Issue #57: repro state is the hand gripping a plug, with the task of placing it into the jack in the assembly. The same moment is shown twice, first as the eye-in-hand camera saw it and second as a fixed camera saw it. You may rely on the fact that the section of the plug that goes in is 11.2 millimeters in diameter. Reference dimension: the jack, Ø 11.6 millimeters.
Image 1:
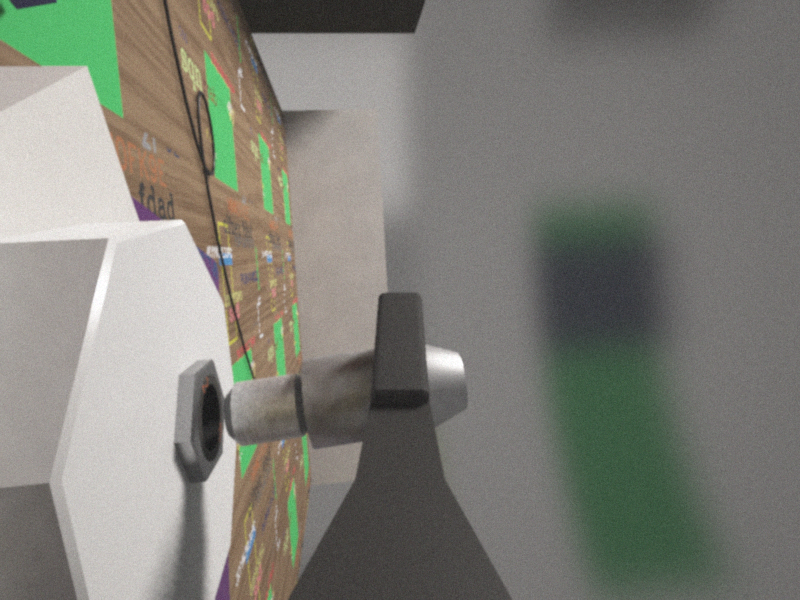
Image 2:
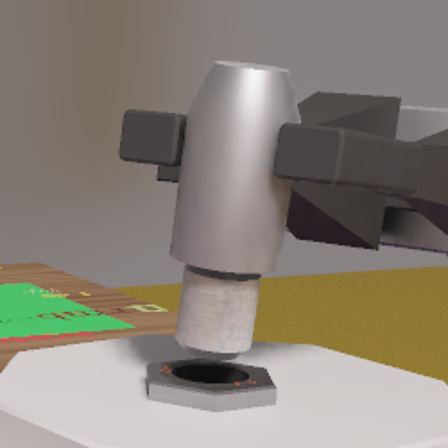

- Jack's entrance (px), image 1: (211, 417)
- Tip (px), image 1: (230, 415)
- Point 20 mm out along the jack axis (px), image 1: (325, 406)
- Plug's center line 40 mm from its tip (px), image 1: (452, 381)
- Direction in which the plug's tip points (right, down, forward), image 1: [-0.99, 0.14, -0.07]
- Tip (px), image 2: (211, 352)
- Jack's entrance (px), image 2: (210, 374)
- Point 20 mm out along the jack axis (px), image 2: (218, 240)
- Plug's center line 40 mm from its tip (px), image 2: (250, 77)
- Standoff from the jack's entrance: 3.3 mm
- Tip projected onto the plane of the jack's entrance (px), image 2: (209, 374)
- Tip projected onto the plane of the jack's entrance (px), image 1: (211, 417)

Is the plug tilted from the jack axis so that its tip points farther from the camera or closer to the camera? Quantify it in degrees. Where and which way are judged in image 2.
Farther, 2°

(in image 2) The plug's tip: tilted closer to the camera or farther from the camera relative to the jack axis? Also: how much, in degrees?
Farther, 2°

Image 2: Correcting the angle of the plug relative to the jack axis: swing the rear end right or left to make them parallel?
Left

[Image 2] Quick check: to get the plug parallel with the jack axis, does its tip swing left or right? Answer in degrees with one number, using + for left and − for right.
-4
